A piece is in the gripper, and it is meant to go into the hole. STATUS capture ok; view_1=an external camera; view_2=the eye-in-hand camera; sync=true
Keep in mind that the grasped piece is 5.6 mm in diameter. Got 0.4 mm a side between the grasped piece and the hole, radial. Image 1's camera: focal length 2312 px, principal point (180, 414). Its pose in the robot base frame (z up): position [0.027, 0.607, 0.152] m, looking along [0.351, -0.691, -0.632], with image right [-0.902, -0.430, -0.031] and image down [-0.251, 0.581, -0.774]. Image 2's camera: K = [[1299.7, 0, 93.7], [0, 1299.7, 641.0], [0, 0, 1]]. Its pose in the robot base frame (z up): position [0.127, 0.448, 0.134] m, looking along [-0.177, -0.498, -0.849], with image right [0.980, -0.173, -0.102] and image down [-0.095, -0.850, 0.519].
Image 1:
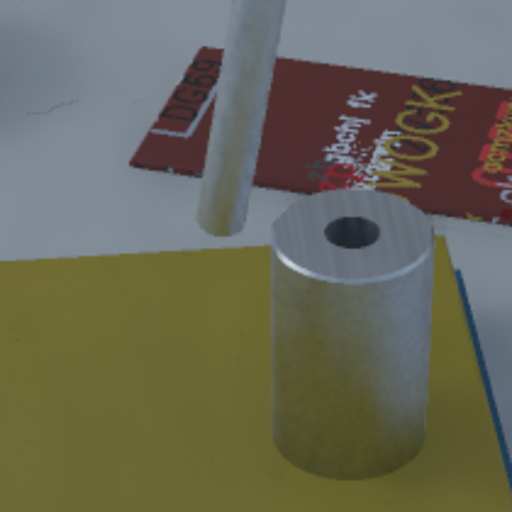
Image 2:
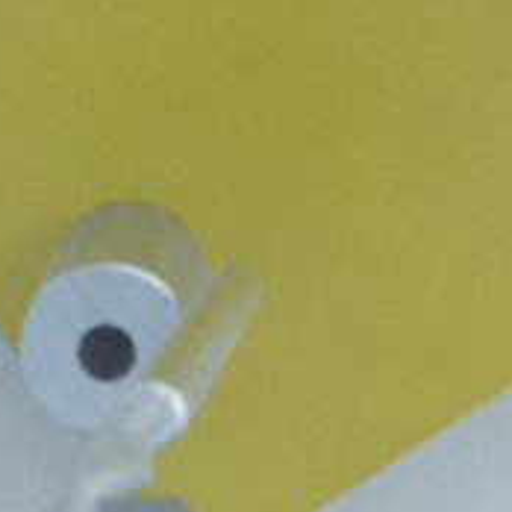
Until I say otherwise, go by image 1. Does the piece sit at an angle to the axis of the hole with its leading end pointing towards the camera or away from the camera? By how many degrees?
5° away

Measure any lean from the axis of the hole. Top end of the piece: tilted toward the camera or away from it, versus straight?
Toward

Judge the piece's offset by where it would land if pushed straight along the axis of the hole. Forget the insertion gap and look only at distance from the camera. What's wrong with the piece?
Too far from the camera.

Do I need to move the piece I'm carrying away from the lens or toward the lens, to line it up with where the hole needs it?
I need to move it toward the lens.

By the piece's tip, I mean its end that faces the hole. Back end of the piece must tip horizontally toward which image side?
Left

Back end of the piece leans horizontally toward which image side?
Right

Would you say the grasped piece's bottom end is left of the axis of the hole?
Yes

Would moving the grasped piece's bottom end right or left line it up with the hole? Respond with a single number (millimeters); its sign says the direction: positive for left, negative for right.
-15.1

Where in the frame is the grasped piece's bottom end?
(220, 224)

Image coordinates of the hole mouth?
(352, 232)

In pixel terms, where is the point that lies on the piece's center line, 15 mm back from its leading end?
(238, 120)

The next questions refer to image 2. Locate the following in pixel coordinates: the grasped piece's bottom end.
(235, 287)

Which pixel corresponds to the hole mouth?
(106, 353)

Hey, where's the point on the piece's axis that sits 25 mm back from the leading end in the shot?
(179, 371)

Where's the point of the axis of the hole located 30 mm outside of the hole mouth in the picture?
(73, 469)

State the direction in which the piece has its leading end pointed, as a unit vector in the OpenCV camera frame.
[0.28, -0.51, 0.81]

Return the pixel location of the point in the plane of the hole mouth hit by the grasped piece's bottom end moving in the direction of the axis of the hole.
(235, 286)

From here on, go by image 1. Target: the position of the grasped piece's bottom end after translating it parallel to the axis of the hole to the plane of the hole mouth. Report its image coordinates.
(220, 228)
